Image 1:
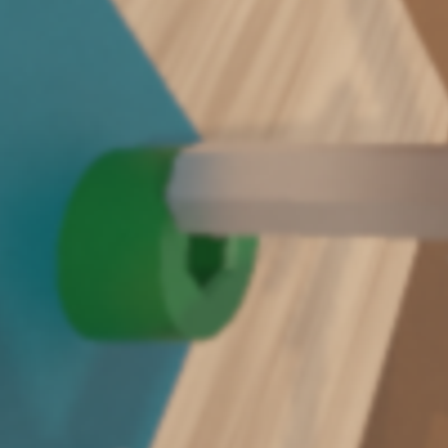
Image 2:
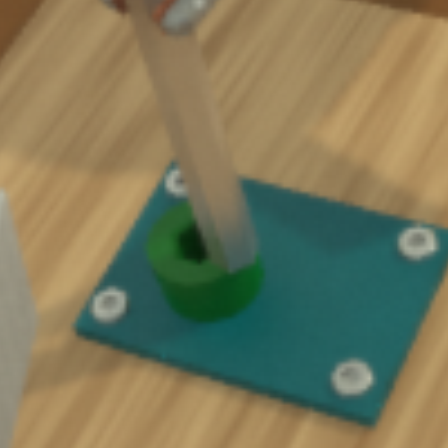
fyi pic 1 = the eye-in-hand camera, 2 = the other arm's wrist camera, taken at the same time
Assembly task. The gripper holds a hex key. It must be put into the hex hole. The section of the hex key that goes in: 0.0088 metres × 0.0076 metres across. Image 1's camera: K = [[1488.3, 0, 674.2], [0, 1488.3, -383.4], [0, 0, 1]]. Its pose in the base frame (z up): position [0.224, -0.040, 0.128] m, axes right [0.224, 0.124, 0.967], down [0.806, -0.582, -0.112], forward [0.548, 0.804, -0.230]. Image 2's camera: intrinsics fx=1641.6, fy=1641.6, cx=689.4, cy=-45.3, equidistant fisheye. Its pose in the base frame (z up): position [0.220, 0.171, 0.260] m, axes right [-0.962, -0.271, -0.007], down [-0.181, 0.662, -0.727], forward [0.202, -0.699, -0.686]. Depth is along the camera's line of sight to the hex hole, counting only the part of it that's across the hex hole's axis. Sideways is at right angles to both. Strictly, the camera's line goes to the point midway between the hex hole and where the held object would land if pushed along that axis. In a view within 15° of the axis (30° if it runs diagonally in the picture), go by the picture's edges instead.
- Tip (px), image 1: (188,186)
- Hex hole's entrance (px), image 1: (213,240)
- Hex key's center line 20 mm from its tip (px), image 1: (372,189)
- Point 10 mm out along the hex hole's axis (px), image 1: (303,239)
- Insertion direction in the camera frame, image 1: [-0.97, 0.11, 0.23]
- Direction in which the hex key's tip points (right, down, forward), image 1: [-0.96, 0.08, 0.26]
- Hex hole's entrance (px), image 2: (197,240)
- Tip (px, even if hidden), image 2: (235,254)
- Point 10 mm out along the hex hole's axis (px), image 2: (184,203)
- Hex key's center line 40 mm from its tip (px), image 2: (182,88)
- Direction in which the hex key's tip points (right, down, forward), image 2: [0.00, 0.75, 0.66]
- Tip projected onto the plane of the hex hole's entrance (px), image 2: (235,255)
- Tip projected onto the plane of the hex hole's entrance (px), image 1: (185,186)
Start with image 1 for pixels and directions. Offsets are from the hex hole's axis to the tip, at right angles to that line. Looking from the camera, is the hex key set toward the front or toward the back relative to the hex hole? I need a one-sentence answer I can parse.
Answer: It is set toward the front.
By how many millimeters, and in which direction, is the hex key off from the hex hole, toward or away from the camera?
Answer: 6.1 mm toward the camera
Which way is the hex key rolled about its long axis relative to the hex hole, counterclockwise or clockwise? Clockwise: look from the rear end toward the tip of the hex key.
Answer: Clockwise
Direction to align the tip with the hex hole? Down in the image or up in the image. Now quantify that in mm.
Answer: Down, 5.1 mm
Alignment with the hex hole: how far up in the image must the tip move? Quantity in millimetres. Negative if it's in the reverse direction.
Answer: -5.1
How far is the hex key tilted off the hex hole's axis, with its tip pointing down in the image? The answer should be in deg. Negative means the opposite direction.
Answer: -2
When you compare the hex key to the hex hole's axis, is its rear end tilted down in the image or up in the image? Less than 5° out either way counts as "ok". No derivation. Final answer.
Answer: ok
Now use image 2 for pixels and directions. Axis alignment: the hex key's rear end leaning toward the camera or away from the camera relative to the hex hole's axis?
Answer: Away
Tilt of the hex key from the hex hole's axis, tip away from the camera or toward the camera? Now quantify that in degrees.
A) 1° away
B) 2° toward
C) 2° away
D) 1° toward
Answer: B
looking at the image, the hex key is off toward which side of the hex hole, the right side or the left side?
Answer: the right side
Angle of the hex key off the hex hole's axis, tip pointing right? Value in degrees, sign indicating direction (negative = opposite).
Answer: -1
